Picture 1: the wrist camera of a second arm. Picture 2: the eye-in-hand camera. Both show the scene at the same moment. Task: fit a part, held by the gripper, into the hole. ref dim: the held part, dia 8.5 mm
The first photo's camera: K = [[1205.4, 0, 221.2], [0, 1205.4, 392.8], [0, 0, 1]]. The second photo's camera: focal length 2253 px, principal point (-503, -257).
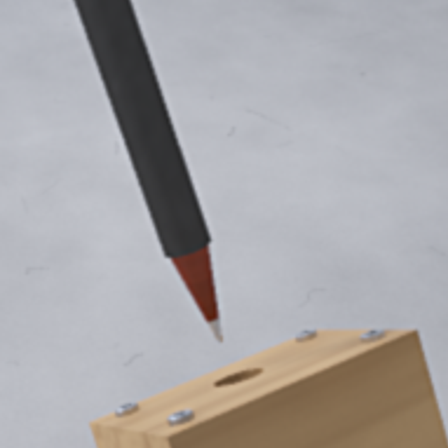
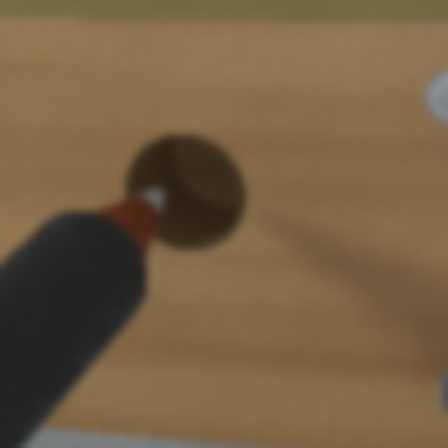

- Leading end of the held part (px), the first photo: (220, 342)
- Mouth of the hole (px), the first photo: (238, 377)
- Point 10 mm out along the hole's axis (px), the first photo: (222, 323)
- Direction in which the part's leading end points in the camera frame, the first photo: [0.31, 0.88, 0.37]
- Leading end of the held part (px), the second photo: (157, 195)
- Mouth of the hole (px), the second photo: (185, 192)
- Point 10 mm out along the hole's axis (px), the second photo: (163, 212)
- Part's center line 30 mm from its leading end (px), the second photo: (30, 330)
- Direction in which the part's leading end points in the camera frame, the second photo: [0.52, -0.12, 0.85]
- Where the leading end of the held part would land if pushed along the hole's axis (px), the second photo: (172, 182)
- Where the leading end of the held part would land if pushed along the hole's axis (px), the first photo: (232, 379)
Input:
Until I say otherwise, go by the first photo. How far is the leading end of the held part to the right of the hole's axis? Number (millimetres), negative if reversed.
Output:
-1.2
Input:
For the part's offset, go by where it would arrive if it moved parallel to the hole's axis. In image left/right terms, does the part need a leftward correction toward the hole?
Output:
No
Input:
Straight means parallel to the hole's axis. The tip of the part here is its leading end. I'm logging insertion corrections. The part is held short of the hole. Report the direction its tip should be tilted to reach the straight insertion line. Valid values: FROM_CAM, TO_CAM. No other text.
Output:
TO_CAM
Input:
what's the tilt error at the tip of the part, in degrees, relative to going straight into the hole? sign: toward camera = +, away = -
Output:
-10°
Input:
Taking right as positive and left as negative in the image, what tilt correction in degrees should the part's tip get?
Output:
-2°
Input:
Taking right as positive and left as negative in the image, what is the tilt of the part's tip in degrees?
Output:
2°
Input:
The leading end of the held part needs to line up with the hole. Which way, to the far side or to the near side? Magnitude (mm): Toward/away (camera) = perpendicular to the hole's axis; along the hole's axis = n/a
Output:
Near side, 0.3 mm
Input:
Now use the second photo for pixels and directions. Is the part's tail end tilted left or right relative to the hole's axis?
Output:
Left
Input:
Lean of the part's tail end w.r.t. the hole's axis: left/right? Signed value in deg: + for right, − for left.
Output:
-6
